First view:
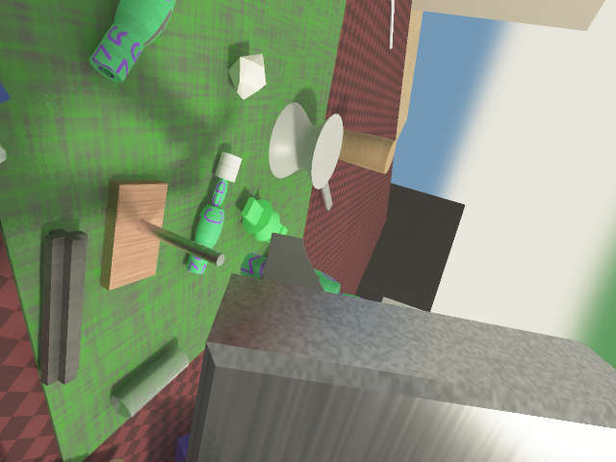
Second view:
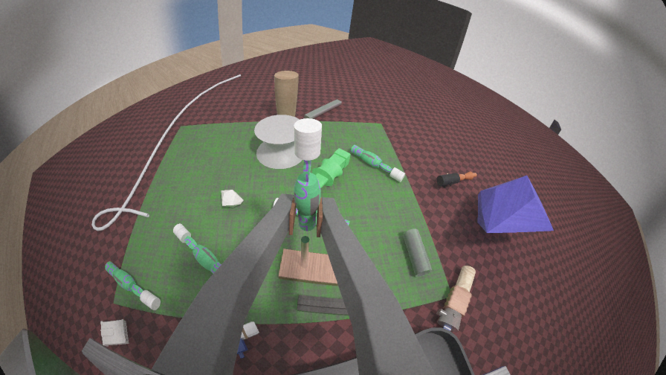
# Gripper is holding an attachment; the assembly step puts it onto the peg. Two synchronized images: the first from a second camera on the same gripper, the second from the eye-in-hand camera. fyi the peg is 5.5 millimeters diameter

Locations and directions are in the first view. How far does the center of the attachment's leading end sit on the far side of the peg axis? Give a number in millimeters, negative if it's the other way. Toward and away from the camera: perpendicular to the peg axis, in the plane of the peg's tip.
+5.9
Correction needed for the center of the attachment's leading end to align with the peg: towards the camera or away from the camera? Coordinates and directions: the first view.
Towards
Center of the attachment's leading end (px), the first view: (247, 264)
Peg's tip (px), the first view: (220, 260)
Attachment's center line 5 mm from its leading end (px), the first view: (257, 268)
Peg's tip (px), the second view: (305, 239)
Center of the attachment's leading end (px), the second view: (307, 224)
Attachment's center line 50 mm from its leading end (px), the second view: (307, 164)
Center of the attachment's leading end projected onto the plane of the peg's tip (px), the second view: (306, 231)
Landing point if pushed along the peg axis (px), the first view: (230, 257)
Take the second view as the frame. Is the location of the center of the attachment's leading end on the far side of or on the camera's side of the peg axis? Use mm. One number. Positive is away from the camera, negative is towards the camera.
+6.4
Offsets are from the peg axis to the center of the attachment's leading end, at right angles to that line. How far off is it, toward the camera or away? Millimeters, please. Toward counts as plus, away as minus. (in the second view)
-6.4 mm
